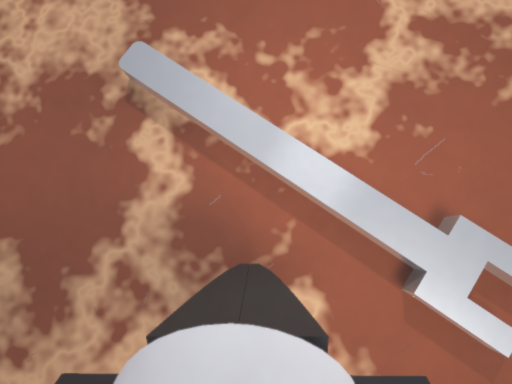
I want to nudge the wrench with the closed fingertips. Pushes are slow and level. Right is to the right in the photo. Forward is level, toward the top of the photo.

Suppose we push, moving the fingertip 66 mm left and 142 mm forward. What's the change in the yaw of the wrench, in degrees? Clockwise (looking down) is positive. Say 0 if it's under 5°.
10

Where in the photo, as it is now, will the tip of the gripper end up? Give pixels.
(144, 32)

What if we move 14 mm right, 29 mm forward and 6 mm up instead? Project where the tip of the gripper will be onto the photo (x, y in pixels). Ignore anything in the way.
(277, 212)

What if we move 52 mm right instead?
(351, 270)
